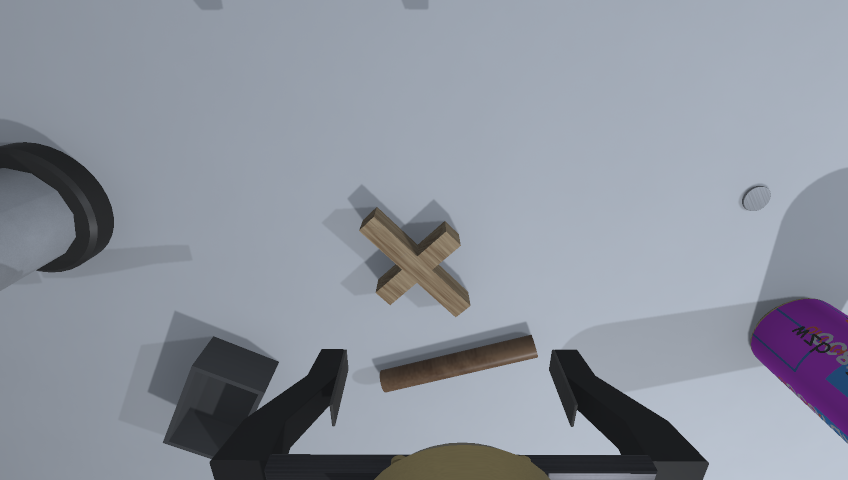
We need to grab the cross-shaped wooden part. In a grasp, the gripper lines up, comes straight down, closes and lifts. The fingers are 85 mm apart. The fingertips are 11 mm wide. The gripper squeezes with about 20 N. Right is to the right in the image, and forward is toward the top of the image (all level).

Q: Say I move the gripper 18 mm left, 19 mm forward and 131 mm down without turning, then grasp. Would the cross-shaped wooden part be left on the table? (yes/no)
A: yes

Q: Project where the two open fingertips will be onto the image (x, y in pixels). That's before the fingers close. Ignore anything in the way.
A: (351, 208) and (476, 208)
